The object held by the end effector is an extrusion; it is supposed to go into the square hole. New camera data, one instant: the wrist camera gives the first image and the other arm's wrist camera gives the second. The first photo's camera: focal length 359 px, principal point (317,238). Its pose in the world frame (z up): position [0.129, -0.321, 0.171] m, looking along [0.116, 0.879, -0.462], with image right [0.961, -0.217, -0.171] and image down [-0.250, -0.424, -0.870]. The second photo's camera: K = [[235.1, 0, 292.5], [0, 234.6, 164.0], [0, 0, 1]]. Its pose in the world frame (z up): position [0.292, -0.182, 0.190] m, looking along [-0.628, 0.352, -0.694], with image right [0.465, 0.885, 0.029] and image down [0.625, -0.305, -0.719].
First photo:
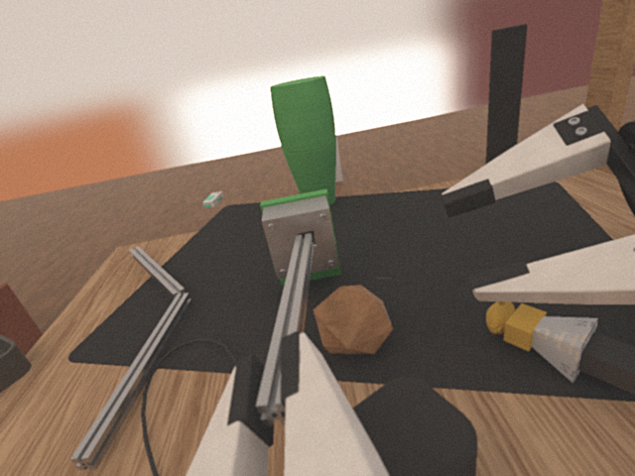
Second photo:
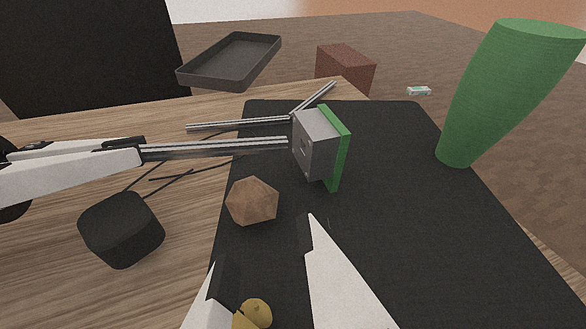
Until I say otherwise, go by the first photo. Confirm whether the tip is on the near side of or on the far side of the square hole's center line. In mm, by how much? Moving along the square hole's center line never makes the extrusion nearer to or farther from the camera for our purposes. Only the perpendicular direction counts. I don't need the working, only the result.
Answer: 6.9 mm to the near side
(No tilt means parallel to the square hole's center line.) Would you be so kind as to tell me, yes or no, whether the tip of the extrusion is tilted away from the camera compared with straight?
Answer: Yes
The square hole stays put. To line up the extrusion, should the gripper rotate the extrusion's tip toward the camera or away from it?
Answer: Rotate the tip 4° toward the camera.
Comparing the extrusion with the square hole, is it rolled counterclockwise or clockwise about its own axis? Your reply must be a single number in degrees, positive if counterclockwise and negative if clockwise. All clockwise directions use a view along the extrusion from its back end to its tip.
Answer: 1
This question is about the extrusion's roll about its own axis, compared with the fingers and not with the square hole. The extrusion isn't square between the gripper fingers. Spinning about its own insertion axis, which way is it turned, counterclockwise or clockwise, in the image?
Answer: clockwise
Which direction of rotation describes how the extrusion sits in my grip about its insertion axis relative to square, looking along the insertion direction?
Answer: Clockwise
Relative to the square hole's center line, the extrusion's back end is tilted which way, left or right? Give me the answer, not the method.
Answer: left
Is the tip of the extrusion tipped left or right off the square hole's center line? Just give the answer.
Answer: right
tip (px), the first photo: (305,241)
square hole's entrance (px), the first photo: (307,239)
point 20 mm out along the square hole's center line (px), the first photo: (308,253)
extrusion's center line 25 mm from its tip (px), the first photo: (302,258)
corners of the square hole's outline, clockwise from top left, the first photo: (297,234), (313,231), (316,244), (300,247)
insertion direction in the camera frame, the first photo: [-0.08, -0.45, 0.89]
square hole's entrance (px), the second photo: (302,146)
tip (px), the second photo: (286,143)
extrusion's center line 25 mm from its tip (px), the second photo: (258,145)
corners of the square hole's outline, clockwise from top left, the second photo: (300,138), (305,145), (304,155), (300,147)
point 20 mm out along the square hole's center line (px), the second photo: (281,151)
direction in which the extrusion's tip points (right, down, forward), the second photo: [0.97, -0.09, 0.23]
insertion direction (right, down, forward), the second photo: [0.94, -0.21, 0.26]
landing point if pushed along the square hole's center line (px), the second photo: (302,140)
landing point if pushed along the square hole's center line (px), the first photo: (304,231)
